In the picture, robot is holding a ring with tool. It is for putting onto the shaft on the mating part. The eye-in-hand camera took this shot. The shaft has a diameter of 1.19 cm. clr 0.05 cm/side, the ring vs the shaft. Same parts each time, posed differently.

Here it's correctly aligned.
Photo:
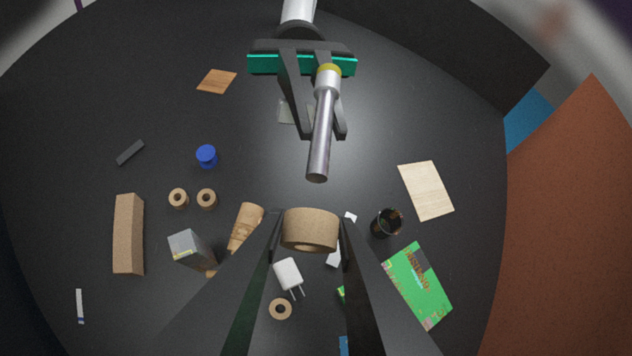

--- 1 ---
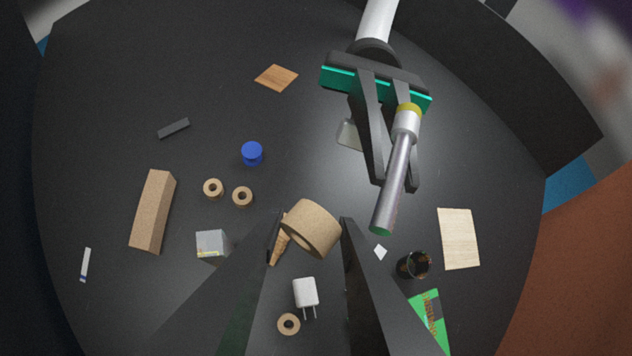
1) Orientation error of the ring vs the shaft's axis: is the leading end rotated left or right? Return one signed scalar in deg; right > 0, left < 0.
17
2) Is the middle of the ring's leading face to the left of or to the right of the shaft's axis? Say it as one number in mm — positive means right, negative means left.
-29.4
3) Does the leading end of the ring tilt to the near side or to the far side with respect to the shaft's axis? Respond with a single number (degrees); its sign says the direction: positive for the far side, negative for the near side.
2
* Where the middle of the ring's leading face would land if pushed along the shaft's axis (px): (323, 210)
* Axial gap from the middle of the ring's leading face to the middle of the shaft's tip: 4.3 mm

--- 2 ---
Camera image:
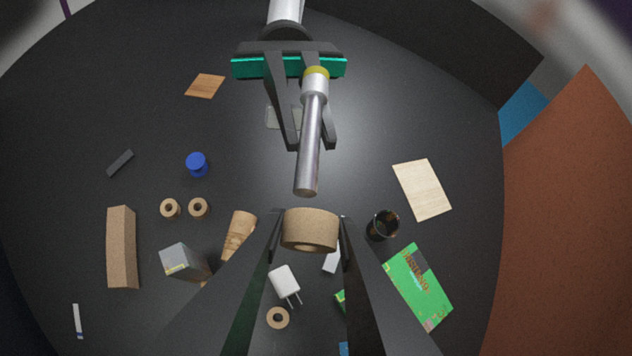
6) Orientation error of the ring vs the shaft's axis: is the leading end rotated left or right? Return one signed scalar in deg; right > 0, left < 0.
2
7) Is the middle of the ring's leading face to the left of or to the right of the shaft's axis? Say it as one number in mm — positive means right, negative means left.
4.3
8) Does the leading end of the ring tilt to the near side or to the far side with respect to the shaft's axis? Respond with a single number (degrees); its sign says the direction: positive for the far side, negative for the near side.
0
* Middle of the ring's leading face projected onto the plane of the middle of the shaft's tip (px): (313, 197)
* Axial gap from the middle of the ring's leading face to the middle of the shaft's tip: 10.6 mm

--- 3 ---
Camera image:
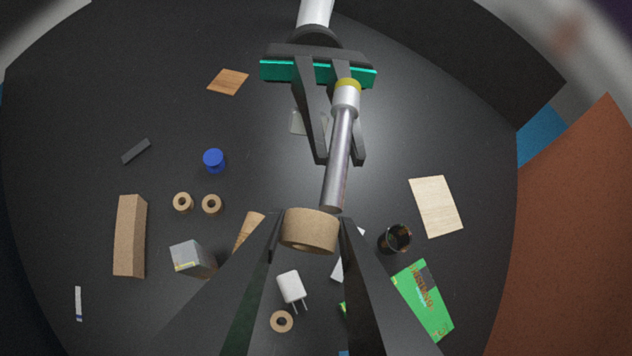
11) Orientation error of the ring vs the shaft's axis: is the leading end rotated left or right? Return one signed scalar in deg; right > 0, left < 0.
2
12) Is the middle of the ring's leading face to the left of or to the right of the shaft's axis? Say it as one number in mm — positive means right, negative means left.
-7.8
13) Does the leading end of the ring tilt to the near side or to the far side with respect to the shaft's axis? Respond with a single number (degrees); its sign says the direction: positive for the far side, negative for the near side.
-2
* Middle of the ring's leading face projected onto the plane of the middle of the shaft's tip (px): (314, 208)
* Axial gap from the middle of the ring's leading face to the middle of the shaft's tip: 4.9 mm

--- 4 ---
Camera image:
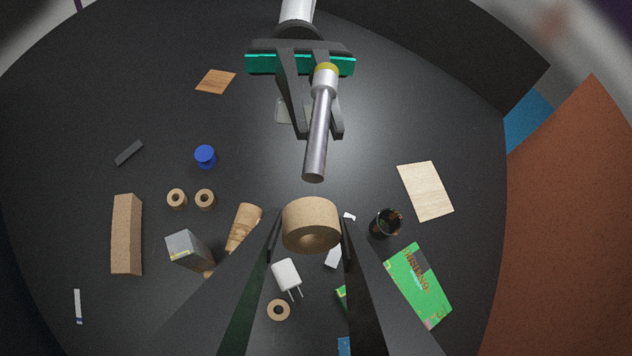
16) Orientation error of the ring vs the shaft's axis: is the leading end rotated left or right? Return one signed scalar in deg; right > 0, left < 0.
-10
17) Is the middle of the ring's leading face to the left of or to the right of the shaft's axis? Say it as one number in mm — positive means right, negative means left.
0.6
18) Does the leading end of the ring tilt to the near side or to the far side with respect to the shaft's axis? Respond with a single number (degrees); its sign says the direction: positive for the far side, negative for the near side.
18
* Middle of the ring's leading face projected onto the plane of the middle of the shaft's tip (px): (313, 179)
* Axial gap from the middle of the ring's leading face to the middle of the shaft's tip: 18.8 mm

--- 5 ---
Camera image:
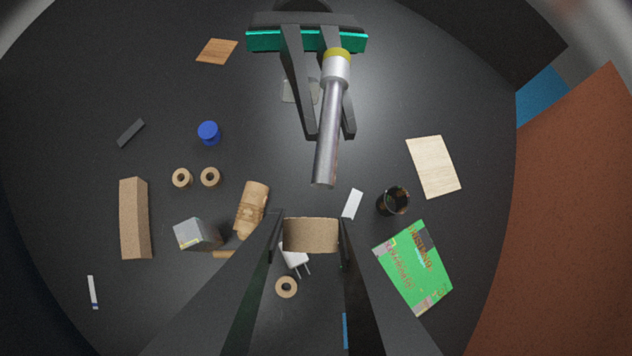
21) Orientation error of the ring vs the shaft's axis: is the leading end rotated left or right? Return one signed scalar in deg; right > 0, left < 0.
-6
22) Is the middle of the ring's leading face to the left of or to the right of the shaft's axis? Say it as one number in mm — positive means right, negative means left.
-3.8
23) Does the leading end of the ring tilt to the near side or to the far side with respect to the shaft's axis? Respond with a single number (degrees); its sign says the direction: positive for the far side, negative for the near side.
-3
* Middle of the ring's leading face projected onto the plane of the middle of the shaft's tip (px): (314, 186)
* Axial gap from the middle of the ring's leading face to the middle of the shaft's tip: 16.7 mm

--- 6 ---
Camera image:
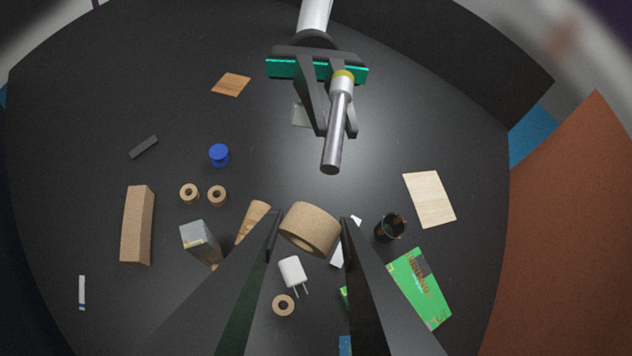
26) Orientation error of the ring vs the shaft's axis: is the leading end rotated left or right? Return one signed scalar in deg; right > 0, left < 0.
20
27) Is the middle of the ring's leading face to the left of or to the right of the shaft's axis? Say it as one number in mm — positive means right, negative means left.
-2.2
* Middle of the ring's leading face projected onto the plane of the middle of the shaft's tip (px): (326, 161)
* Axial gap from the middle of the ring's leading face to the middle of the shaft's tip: 33.0 mm

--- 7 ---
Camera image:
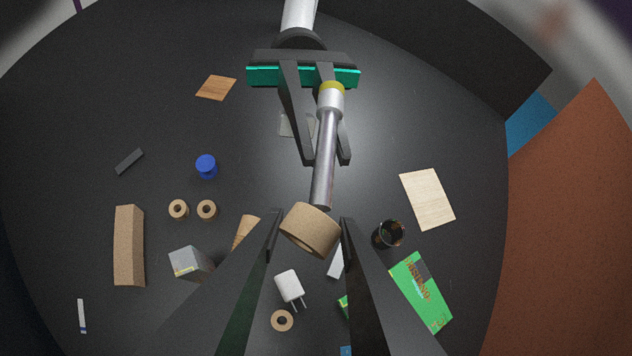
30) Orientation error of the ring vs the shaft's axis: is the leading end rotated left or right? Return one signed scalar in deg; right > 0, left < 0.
27
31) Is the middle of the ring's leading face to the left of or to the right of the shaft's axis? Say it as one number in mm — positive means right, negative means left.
0.1
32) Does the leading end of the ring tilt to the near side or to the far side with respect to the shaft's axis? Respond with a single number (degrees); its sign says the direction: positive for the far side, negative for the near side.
-1
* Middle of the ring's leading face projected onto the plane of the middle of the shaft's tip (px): (320, 206)
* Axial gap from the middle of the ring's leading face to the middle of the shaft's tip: 6.6 mm
